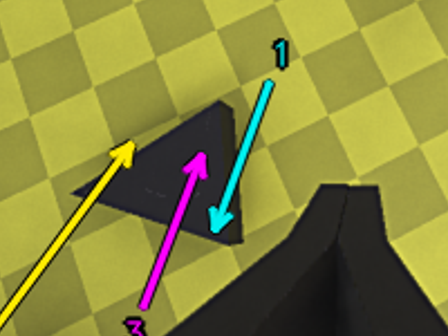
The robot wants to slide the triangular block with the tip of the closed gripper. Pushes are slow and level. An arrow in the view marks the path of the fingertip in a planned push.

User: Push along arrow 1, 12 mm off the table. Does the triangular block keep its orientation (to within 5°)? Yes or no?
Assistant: No
